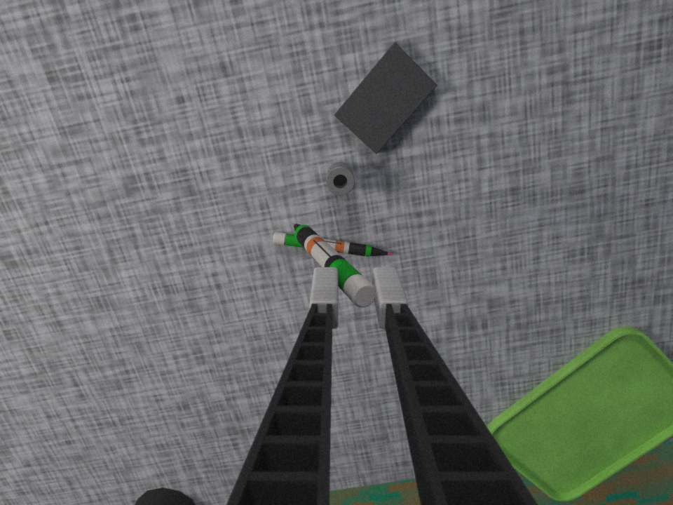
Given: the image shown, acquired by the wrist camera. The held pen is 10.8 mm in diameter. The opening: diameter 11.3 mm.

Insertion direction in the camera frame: [0.00, -0.34, 0.94]
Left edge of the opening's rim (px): x=333, y=181
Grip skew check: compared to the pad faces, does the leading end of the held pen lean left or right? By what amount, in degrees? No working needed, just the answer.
20° left
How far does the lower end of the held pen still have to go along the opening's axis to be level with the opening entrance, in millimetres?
Hard to tell from nearly end-on: probably 69 to 104 mm. A look from the side would settle it.
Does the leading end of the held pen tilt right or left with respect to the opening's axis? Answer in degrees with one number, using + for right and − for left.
-20
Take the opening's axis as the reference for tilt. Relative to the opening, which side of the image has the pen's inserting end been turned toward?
Left
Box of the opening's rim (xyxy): [333, 174, 347, 188]
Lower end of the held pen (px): x=294, y=224
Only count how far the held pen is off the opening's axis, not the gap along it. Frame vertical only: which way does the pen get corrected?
Toward the top
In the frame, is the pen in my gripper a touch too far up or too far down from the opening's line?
down
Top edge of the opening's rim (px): x=340, y=174
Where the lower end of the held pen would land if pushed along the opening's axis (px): x=303, y=196
